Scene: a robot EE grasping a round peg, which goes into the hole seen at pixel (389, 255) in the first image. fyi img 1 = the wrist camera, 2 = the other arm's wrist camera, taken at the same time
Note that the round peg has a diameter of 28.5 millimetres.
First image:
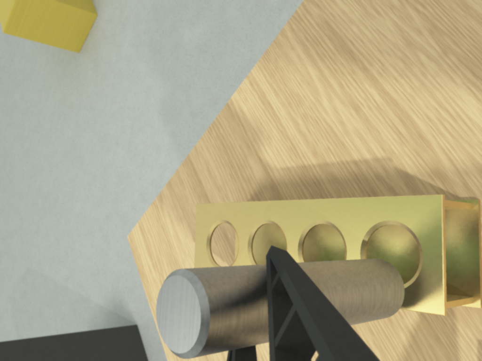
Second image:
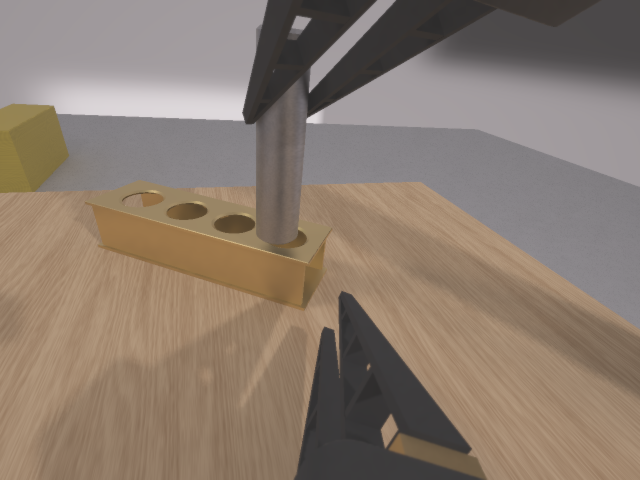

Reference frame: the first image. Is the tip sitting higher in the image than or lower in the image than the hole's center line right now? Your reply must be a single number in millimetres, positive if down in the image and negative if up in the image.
+15
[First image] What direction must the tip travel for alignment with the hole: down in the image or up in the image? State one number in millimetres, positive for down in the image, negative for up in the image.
-15
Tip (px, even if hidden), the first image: [379, 288]
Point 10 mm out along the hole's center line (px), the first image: [378, 255]
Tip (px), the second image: [276, 235]
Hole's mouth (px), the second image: [286, 235]
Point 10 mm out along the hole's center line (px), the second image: [286, 223]
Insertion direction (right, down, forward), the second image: [-0.10, 0.85, 0.52]
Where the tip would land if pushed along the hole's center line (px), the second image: [276, 245]
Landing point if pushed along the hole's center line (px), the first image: [388, 286]
